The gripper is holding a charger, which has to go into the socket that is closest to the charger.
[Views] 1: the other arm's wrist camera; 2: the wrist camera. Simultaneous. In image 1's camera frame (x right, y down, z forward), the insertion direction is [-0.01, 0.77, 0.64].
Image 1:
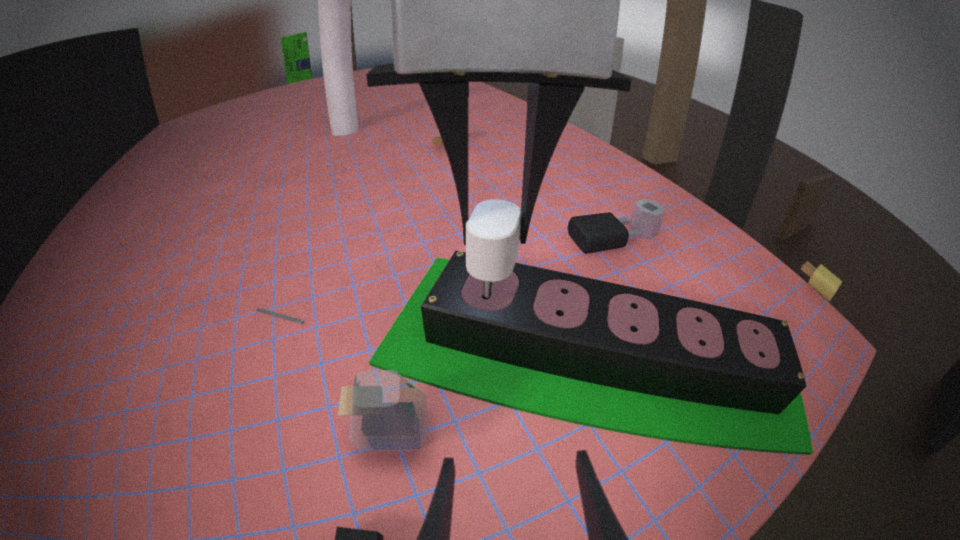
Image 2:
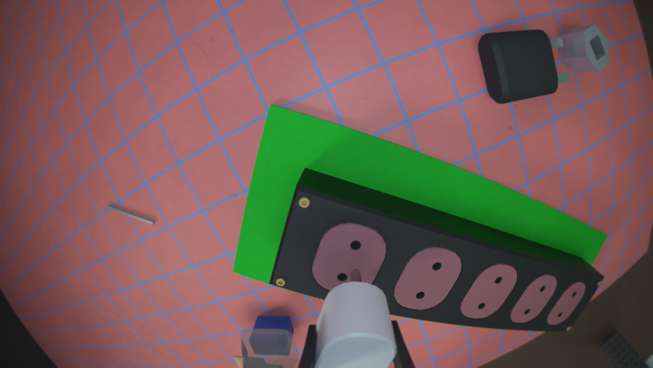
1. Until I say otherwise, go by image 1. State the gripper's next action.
Twist the charger 2° clockwise, as seen from its rear end. Move the charger 0.5 mm left and 8.5 mm to the far side. Then guide it straight in.

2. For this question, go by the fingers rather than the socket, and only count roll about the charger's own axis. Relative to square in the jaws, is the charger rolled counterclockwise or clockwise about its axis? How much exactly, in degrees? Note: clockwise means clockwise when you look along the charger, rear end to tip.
clockwise, 19°

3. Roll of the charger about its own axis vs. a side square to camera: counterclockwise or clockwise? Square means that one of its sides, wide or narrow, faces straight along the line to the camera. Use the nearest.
clockwise

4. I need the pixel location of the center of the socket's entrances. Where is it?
x=490, y=286

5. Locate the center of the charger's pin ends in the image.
x=491, y=283

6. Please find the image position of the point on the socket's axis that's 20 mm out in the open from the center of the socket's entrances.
x=491, y=259

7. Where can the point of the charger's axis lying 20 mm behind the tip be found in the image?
x=493, y=256

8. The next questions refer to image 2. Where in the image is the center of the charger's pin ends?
x=349, y=288

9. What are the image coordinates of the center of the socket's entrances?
x=348, y=261

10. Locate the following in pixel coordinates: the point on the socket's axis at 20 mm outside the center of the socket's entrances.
x=350, y=287

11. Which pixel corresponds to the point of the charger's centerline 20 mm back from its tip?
x=350, y=318

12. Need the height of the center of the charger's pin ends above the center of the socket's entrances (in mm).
9.4 mm

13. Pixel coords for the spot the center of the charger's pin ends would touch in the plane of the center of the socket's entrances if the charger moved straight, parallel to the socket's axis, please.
x=348, y=276

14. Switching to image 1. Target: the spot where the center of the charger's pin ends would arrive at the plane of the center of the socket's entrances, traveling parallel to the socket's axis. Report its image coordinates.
x=491, y=295

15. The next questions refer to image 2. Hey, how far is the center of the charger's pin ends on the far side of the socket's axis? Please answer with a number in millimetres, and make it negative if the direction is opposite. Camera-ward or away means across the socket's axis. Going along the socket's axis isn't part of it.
8.5

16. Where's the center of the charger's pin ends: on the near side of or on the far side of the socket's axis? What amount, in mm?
far side, 8.5 mm
